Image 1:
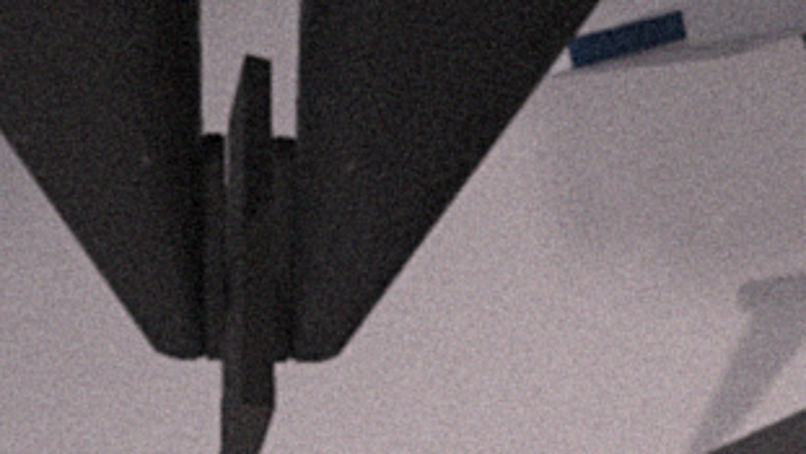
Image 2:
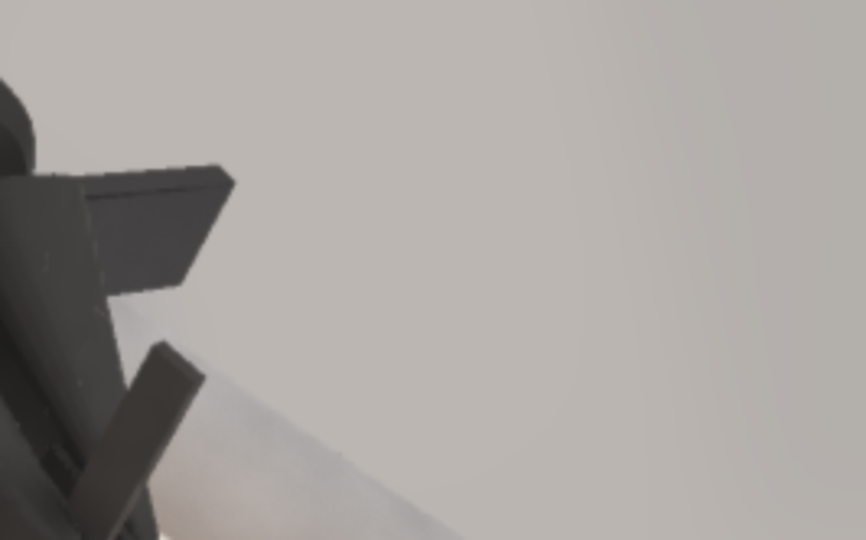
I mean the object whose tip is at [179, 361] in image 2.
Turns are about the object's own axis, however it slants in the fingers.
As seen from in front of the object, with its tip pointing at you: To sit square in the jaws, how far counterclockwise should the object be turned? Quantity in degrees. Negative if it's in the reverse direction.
-13

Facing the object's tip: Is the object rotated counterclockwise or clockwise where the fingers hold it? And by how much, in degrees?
Counterclockwise, 13°

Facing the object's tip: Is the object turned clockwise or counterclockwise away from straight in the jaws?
Counterclockwise

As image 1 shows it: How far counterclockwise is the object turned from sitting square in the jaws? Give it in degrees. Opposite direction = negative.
-13
